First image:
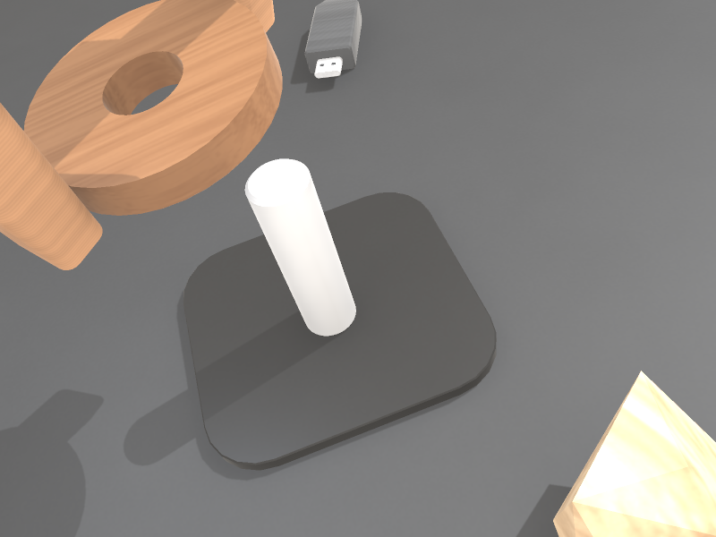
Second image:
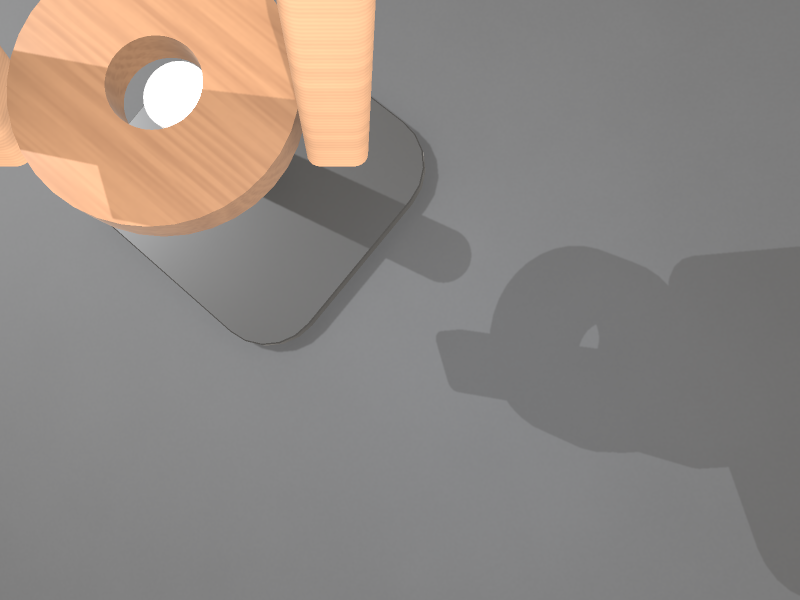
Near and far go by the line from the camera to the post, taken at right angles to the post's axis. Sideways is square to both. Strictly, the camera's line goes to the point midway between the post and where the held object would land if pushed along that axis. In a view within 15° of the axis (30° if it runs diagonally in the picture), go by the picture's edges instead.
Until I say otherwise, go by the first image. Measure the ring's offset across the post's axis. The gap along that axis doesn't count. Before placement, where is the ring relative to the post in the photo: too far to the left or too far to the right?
It's too far to the left.

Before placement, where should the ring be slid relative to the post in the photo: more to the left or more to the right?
It should be slid more to the right.

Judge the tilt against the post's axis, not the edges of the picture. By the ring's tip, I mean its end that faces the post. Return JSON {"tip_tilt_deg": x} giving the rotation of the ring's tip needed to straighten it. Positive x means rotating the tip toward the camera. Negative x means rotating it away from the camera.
{"tip_tilt_deg": 4.8}

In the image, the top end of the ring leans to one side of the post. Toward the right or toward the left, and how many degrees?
Toward the left, 6.0°
